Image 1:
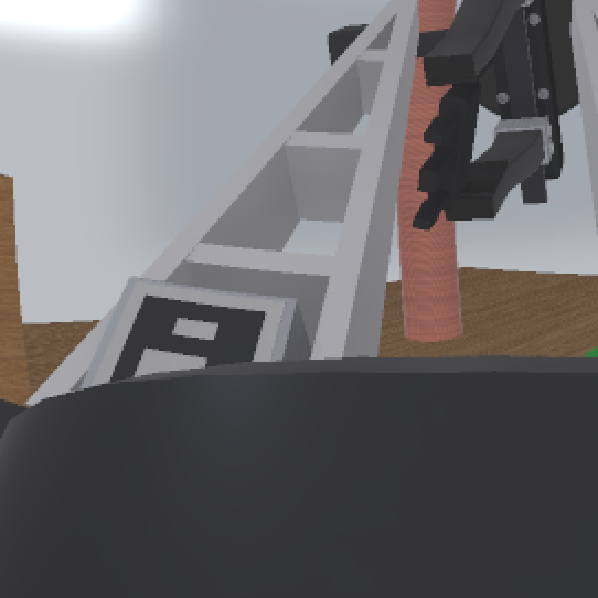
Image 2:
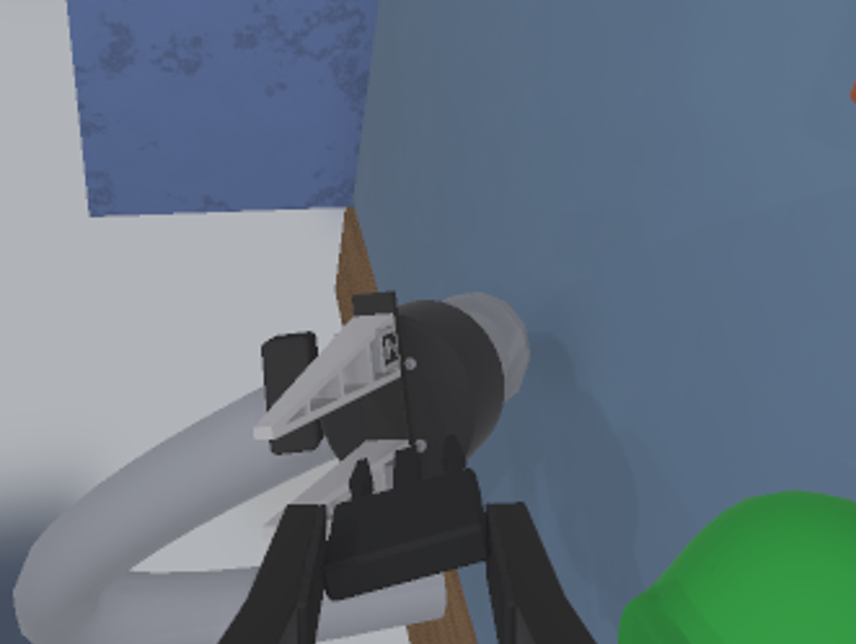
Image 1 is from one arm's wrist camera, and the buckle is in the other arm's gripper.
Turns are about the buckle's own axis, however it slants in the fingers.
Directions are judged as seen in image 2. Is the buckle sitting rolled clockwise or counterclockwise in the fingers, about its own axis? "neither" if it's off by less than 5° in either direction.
Counterclockwise

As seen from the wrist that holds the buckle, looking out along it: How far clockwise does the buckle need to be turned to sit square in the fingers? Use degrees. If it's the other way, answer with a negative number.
15

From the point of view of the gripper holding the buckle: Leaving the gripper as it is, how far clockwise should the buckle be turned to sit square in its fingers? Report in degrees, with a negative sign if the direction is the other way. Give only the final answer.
15
